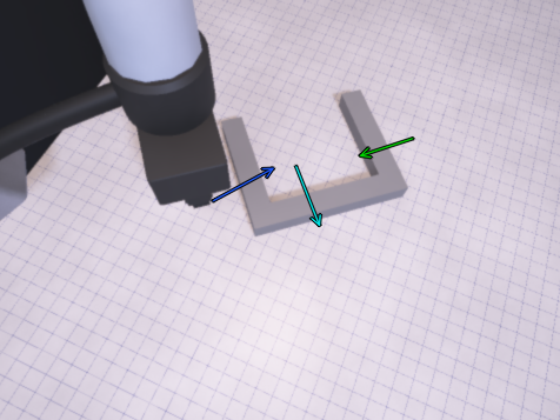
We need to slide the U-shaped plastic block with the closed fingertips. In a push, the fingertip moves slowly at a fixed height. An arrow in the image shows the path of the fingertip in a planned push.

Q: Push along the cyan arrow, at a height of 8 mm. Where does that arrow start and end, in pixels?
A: From (296, 166) to (319, 225)

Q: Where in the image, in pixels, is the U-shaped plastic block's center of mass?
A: (316, 171)

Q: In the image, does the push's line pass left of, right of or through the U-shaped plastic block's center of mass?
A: Left of it

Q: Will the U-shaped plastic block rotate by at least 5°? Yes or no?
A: Yes
